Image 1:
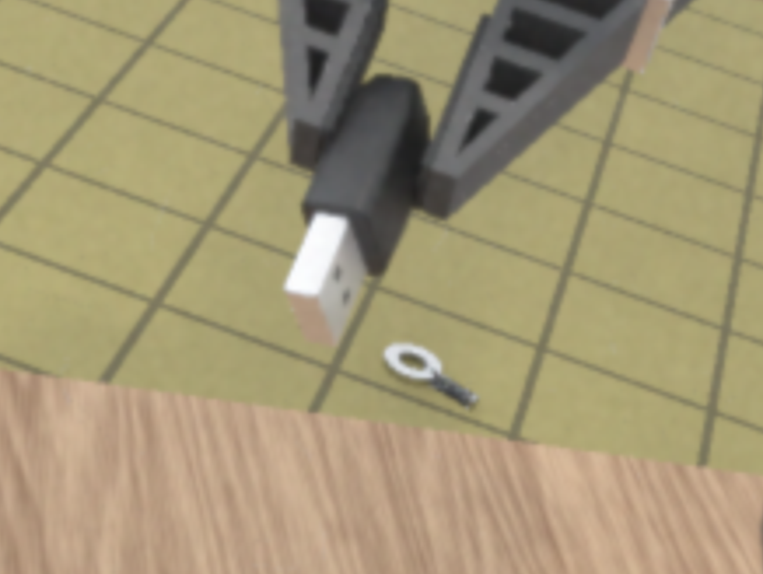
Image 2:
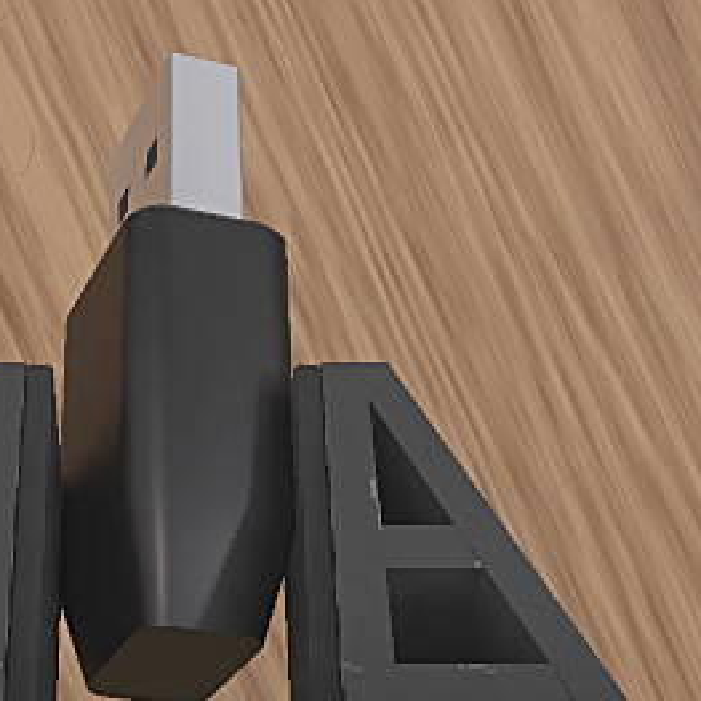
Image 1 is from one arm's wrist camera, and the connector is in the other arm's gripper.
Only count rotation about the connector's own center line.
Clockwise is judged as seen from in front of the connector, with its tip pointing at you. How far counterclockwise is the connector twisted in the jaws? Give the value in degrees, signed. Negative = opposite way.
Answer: 19
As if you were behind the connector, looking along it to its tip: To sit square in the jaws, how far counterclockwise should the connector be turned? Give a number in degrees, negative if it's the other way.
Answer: 19
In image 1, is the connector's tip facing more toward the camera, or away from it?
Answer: toward
